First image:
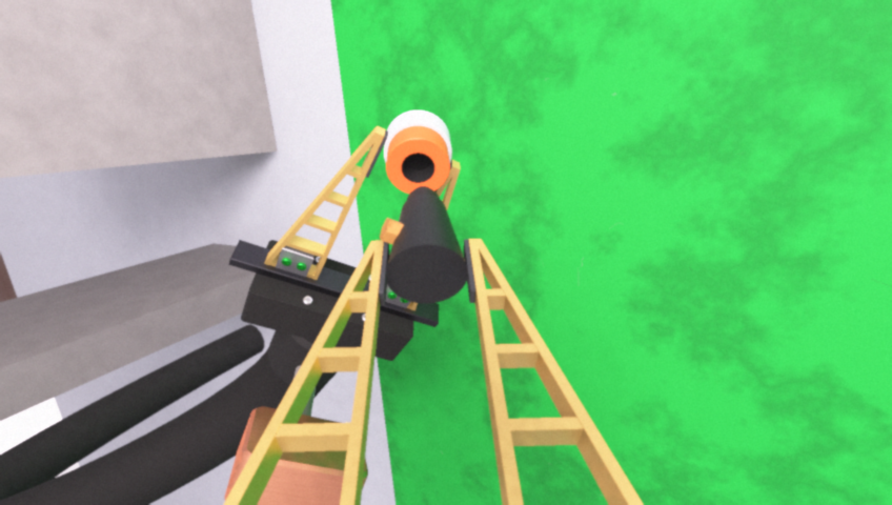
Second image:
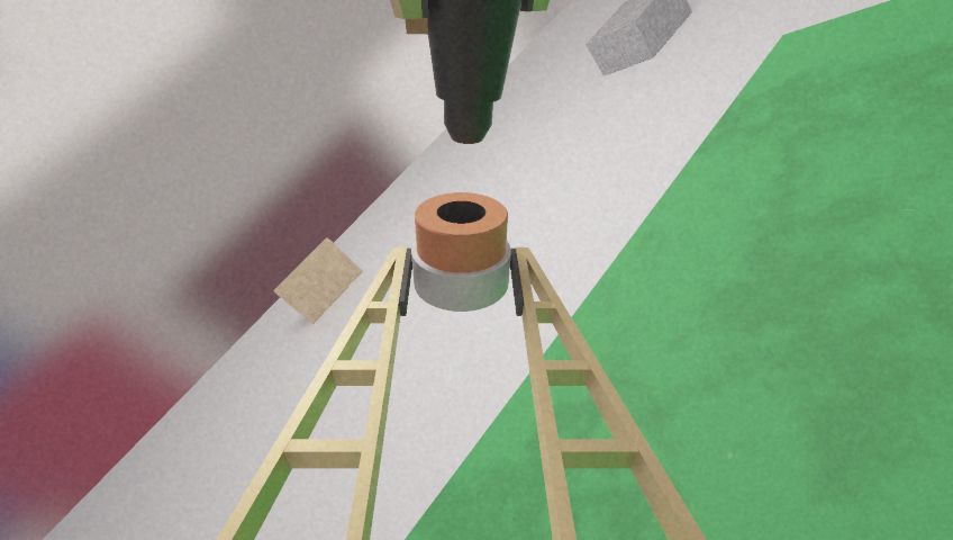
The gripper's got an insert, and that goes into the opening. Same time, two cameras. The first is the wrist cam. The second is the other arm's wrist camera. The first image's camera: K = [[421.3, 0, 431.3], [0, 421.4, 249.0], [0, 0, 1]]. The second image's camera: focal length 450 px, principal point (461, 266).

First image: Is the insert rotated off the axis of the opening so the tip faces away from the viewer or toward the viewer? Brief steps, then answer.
If it were straight, the insert would be seen about 33° from end-on
It's seen about 34° from end-on
Its back end leans 34 - 33 = 1° away from the viewer, so its tip points toward the viewer
Final answer: toward
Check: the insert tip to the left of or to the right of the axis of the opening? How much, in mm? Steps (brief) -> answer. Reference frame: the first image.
Tip at (423, 195), opening at (418, 168)
Gap along the axis ≈ 20.2 mm
Pushed straight in, it lands at (422, 168)
Its miss has a component of 4.2 px to the right
Scale that way ≈ 2.5 px/mm
Offset = 4.2 / 2.5 = 1.7 mm
Final answer: right, 1.7 mm
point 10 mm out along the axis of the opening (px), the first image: (418, 181)
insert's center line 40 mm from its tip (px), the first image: (426, 272)
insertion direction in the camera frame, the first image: [-0.03, -0.64, 0.77]
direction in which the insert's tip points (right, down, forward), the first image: [-0.04, -0.66, 0.75]
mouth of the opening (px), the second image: (461, 211)
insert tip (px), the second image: (467, 138)
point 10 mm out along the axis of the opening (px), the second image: (461, 177)
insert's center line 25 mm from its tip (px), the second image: (471, 26)
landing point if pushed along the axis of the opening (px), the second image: (466, 210)
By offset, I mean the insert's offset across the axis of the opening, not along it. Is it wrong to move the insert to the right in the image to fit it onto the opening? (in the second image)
Yes
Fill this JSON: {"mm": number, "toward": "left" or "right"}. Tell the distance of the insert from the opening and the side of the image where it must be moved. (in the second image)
{"mm": 1.5, "toward": "left"}
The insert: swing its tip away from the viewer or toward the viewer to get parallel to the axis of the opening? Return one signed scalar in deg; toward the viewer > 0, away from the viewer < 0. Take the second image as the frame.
1
